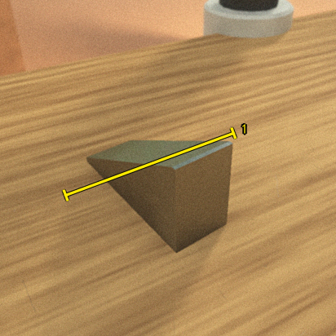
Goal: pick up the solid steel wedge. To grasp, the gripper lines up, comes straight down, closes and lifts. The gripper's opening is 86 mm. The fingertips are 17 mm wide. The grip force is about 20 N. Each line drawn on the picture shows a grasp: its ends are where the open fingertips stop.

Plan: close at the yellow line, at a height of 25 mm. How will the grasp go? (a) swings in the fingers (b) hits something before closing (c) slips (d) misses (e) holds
e
